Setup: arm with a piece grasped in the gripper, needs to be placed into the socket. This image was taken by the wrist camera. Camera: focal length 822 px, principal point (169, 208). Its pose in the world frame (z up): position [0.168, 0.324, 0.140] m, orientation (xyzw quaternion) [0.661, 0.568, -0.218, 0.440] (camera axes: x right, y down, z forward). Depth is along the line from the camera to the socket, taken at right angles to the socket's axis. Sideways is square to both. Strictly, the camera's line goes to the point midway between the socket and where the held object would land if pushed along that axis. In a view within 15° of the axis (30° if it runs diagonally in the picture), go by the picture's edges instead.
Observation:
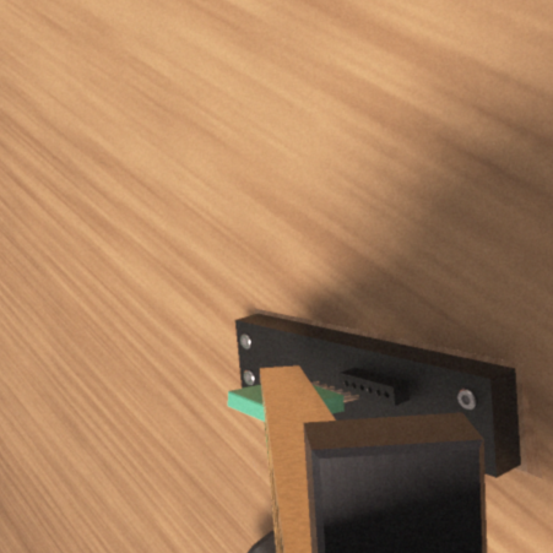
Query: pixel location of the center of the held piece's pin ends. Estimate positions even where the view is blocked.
(337, 389)
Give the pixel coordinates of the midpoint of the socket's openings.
(365, 389)
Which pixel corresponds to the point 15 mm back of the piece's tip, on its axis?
(290, 400)
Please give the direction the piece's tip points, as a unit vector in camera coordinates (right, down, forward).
[0.83, -0.03, 0.56]
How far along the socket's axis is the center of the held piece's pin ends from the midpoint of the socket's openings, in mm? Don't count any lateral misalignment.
8 mm
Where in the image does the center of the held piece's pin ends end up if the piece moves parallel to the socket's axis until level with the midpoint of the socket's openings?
(359, 381)
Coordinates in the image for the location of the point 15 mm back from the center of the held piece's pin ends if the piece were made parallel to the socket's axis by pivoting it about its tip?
(290, 407)
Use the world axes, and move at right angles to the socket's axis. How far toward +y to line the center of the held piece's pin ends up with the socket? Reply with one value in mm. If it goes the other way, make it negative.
+2
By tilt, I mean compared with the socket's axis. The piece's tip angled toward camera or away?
away
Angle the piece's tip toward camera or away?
toward
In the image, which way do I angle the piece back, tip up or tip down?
Tip up
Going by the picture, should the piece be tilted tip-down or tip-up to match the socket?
tip-up
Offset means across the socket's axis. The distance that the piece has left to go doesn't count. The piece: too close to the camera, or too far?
Too far
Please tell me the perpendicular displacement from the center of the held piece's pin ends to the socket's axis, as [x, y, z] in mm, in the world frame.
[1.5, 1.7, 0.3]
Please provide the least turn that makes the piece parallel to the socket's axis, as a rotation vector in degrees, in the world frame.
[0, 7, 0]
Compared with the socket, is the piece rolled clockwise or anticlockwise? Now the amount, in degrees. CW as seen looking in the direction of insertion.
1.9 degrees clockwise
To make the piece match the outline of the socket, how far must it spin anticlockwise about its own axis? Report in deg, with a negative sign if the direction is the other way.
+1.9
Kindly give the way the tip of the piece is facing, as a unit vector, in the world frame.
[0.31, -0.01, -0.95]
